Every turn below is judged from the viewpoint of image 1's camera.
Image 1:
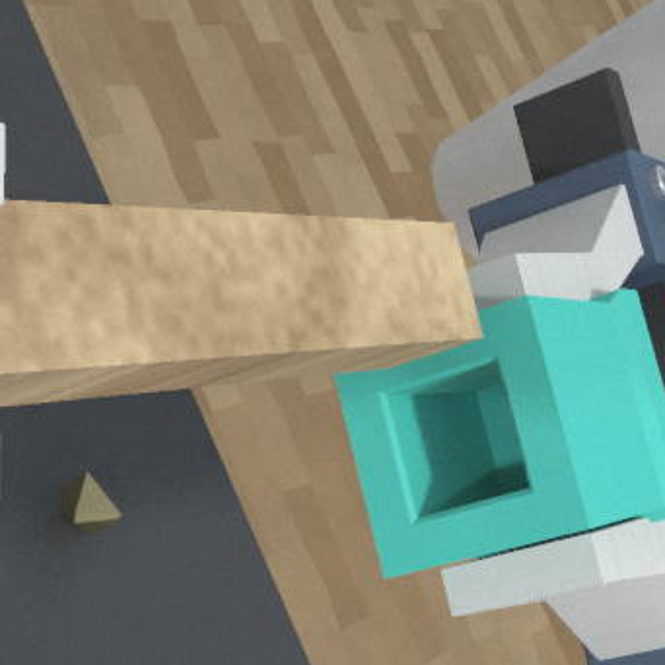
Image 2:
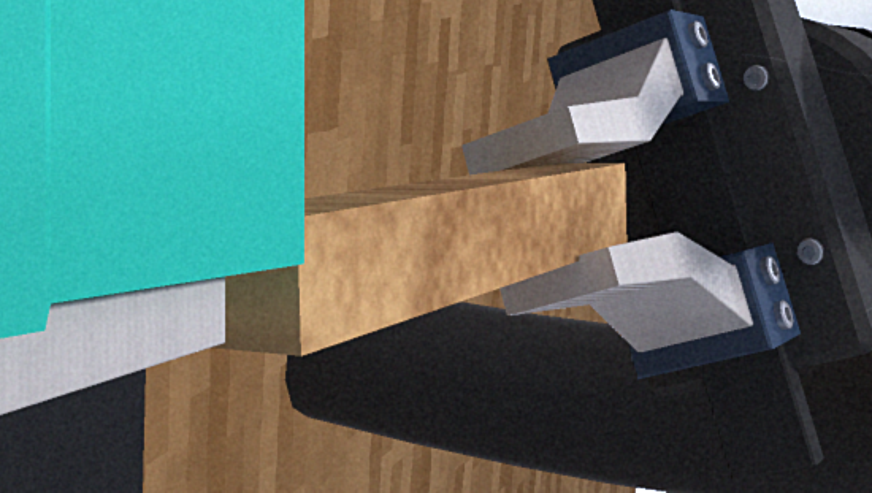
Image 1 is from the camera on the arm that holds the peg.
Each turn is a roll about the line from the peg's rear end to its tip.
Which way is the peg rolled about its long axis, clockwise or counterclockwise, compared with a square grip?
counterclockwise
